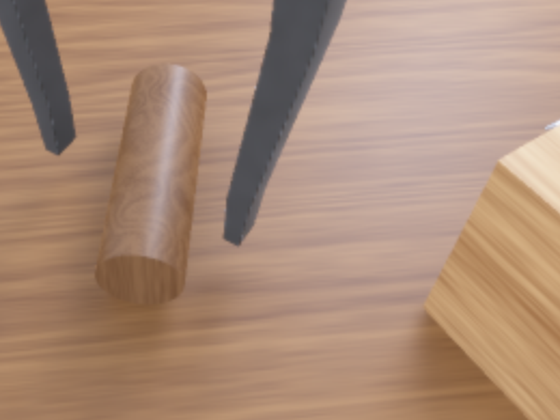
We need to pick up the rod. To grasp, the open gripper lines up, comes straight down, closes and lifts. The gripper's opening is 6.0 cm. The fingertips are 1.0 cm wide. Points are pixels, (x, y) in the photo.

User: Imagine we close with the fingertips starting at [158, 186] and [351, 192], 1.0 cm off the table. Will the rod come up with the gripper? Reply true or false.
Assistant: false
